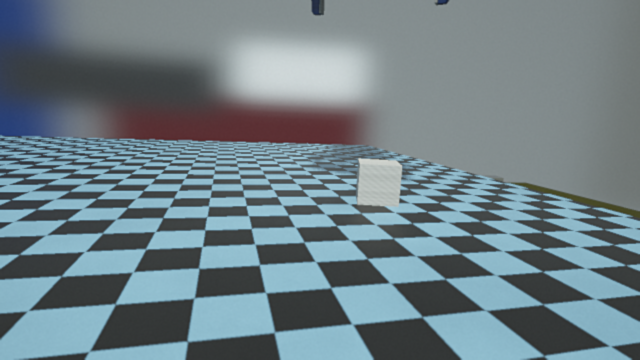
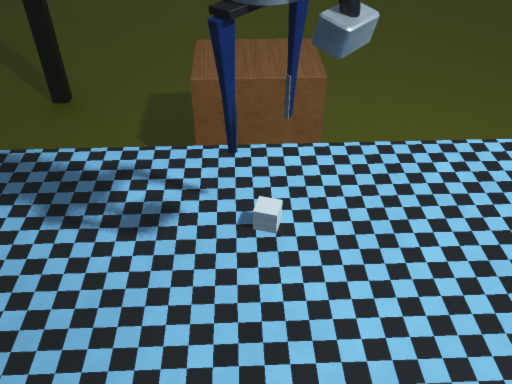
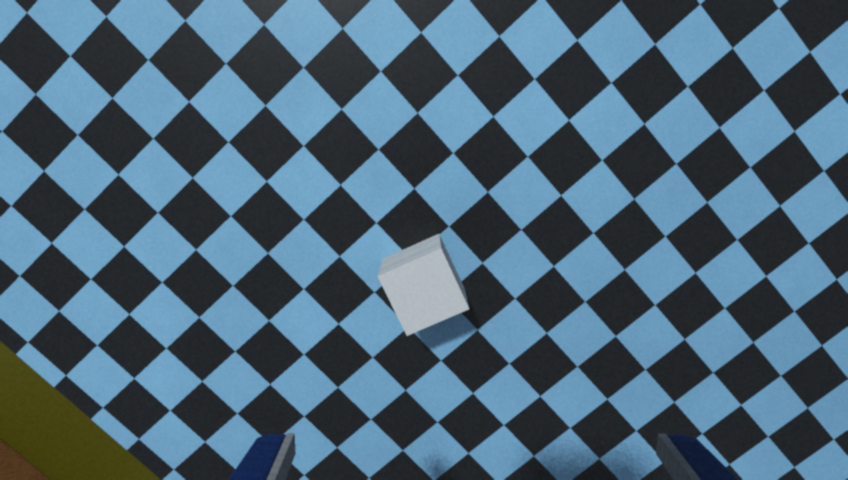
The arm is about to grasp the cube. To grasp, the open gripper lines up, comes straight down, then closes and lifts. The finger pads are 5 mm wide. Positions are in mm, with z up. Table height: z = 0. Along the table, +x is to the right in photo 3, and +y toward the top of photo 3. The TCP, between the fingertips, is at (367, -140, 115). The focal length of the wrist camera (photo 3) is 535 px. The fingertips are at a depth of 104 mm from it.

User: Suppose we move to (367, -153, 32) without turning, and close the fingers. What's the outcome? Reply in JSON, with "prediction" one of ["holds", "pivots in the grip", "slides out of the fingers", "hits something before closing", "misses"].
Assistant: {"prediction": "misses"}

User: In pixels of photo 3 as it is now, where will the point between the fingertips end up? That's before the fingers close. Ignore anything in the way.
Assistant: (450, 336)
